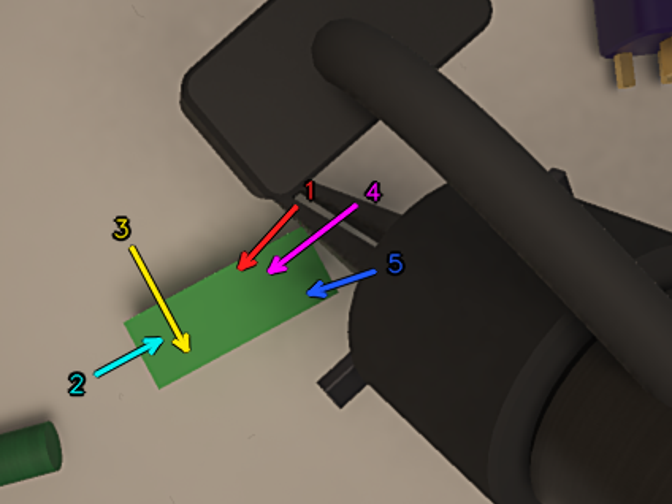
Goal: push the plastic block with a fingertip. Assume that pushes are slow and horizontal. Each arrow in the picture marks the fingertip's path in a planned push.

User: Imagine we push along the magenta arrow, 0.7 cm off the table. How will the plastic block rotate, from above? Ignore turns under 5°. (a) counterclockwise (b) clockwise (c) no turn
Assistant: c
